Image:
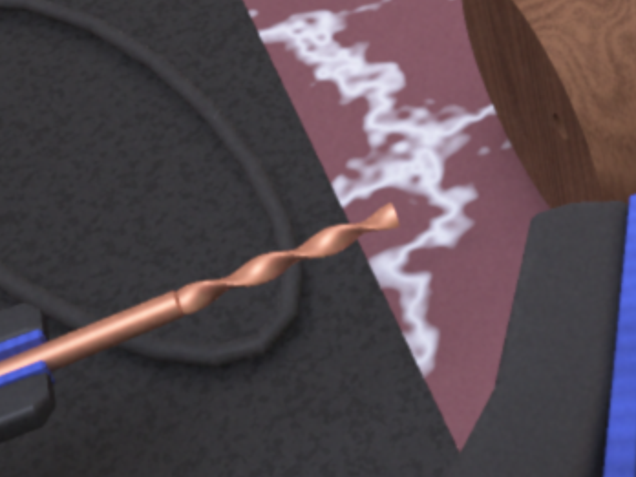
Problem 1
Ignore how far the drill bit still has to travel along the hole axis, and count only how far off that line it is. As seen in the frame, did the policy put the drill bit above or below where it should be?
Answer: Below

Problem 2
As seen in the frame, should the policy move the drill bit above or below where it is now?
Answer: Above

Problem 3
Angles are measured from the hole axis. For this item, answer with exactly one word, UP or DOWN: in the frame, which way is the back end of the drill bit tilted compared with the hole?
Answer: UP

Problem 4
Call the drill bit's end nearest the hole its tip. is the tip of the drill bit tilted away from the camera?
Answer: no

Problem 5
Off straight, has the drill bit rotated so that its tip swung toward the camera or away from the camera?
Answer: Toward the camera
